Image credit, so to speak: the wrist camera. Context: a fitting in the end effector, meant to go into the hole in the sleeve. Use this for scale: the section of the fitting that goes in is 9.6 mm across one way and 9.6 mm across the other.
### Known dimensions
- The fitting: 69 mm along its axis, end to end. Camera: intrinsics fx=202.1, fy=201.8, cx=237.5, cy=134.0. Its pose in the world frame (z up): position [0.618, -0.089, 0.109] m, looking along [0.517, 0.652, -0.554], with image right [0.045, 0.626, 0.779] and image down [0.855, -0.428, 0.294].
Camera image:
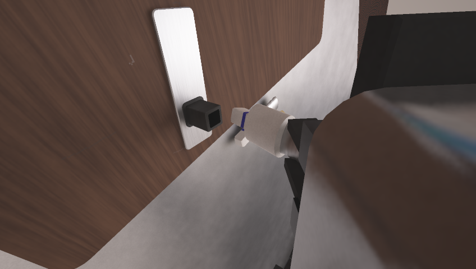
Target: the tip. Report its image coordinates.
x=236, y=114
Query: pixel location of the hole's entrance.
x=214, y=118
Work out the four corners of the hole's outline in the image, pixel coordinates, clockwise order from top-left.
x=208, y=114, x=219, y=108, x=220, y=122, x=210, y=128
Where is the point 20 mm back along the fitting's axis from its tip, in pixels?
x=257, y=124
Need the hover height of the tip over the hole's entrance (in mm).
8.9
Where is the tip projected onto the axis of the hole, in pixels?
x=225, y=122
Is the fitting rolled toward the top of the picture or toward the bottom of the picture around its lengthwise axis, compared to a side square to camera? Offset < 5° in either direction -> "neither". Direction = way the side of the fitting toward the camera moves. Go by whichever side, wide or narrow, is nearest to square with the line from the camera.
Down
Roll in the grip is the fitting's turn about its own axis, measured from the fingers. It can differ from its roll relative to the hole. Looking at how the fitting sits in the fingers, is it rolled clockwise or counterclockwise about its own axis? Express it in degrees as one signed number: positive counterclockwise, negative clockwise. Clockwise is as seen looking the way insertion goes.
-16
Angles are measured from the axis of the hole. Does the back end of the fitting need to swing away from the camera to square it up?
Yes
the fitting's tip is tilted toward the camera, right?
no
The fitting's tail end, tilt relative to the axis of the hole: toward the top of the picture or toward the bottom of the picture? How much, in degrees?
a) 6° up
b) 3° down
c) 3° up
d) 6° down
d
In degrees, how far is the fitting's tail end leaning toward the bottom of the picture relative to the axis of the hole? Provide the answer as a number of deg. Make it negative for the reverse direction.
6
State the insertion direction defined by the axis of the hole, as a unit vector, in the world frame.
[0.00, 0.00, -1.00]
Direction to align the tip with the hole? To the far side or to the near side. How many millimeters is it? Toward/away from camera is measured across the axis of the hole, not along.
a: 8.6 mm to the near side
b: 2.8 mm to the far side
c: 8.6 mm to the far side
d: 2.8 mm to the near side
a
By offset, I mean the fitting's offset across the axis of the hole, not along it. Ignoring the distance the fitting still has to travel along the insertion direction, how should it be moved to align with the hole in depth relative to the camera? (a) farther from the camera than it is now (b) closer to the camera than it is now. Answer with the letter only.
b
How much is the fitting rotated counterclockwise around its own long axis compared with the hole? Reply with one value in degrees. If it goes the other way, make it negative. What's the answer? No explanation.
-19
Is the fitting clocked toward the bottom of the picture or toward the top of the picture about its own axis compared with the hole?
Up
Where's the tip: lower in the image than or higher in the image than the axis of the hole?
Higher
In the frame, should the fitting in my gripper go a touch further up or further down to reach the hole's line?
down
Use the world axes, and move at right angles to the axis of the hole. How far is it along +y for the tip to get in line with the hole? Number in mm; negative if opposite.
-11.1
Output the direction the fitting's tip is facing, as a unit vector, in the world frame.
[0.03, 0.22, -0.97]
